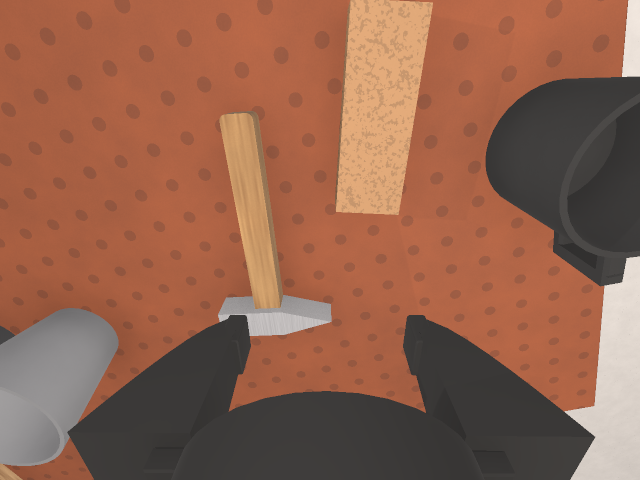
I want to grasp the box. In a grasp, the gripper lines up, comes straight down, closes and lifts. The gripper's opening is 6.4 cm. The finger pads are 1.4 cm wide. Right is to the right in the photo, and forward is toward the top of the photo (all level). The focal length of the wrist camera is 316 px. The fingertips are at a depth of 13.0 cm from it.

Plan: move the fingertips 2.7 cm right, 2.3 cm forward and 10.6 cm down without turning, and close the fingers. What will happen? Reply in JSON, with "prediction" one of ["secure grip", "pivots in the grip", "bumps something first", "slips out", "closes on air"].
{"prediction": "secure grip"}
